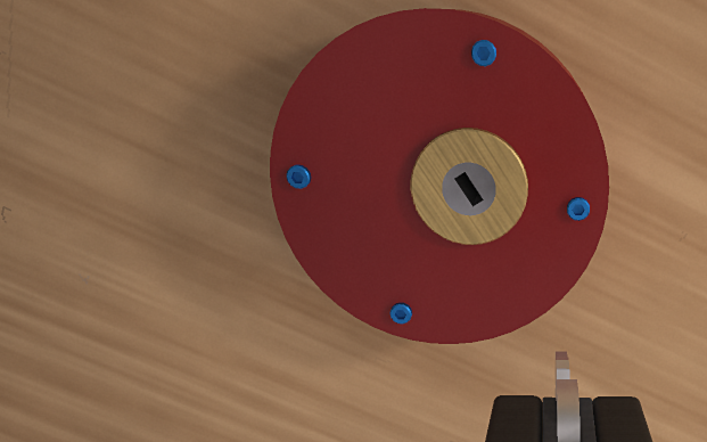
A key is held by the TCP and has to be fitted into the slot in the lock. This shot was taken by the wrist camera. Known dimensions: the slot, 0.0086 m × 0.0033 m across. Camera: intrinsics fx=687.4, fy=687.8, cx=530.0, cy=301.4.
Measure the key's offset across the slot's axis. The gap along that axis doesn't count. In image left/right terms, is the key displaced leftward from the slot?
No

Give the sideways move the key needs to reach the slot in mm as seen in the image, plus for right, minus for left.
-26 mm

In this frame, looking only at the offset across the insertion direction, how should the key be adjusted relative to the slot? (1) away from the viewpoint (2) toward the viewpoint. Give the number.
2

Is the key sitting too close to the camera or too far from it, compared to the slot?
Too far

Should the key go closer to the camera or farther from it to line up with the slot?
Closer

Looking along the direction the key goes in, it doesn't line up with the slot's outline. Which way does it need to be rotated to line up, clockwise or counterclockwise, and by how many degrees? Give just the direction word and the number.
counterclockwise 32

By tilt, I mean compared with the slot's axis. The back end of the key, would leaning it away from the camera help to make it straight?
Yes
